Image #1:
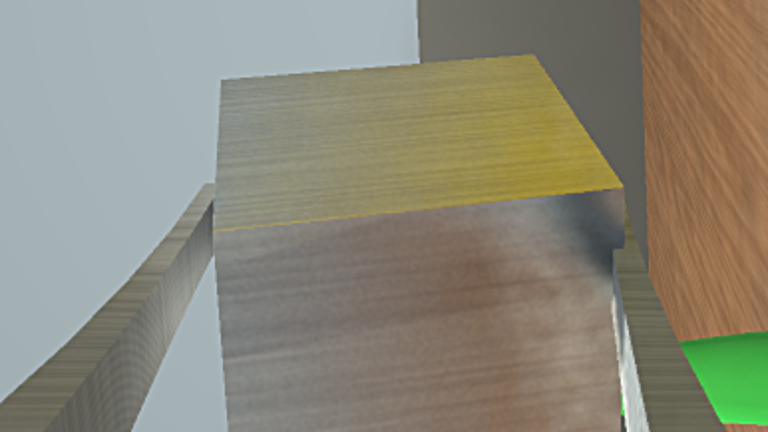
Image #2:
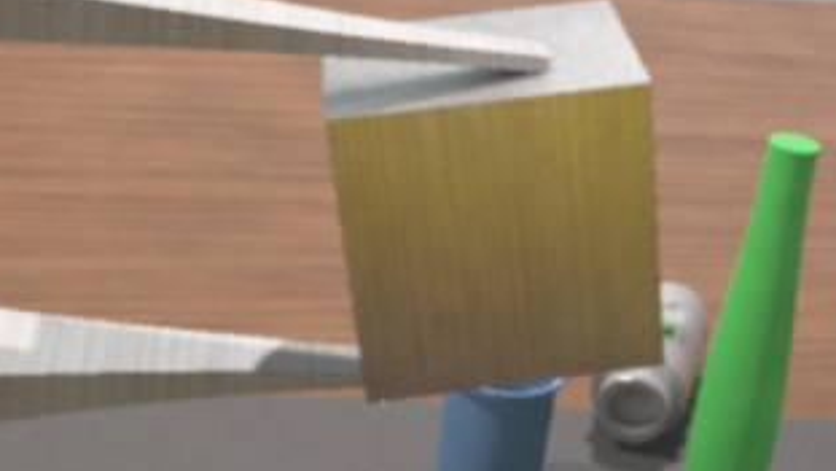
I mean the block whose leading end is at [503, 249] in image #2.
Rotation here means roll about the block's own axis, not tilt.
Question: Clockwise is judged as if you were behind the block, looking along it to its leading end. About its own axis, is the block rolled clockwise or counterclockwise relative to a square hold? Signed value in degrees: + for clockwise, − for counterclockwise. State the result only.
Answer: +13
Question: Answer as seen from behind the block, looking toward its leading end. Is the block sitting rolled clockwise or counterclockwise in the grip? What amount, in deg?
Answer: 13 deg clockwise
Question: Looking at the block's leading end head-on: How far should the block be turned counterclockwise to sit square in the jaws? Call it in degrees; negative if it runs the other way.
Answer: -13
